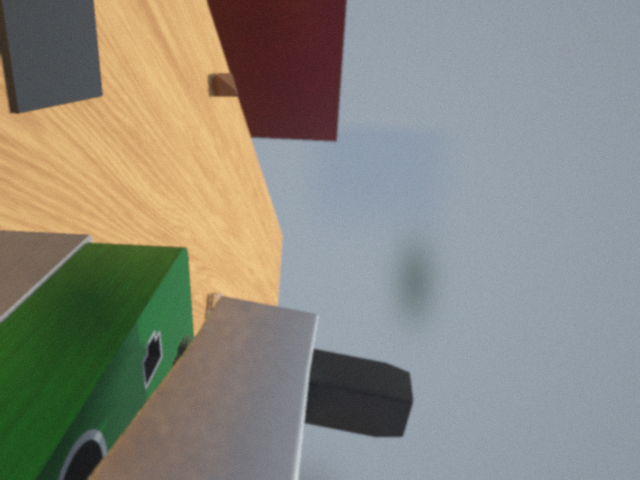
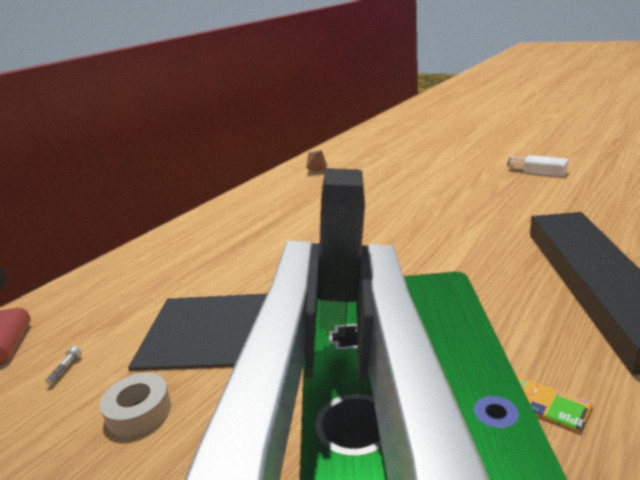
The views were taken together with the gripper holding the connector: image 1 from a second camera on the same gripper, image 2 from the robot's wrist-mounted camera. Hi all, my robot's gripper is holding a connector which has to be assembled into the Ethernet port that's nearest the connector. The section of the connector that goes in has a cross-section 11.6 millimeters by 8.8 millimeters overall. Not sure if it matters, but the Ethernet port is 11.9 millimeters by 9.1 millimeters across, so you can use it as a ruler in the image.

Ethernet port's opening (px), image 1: x=152, y=359
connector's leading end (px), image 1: x=179, y=359
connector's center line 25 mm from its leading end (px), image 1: x=281, y=379
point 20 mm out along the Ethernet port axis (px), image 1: x=232, y=363
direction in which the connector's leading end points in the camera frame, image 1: [-0.98, -0.19, 0.01]
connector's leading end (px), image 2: x=335, y=325
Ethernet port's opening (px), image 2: x=347, y=336
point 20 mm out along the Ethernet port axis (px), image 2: x=342, y=288
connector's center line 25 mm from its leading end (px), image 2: x=339, y=264
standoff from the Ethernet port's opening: 8.1 mm
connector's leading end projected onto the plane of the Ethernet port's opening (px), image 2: x=337, y=344
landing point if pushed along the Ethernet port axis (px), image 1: x=145, y=357

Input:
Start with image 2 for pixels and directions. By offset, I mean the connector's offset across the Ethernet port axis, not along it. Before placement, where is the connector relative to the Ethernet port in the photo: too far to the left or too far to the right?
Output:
It's too far to the left.

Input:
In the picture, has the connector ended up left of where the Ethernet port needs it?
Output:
Yes

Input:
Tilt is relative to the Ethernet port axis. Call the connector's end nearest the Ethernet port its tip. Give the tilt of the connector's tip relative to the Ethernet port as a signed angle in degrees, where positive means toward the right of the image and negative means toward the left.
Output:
-7.4°

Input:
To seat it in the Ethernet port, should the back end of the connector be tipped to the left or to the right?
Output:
left

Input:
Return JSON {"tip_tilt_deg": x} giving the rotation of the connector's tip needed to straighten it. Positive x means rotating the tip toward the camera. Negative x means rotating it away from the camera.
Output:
{"tip_tilt_deg": 3.4}

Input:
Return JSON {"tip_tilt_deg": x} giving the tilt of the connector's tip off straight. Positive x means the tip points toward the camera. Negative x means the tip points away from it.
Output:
{"tip_tilt_deg": -3.4}

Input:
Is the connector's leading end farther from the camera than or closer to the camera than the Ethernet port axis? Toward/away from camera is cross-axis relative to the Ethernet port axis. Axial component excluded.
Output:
closer
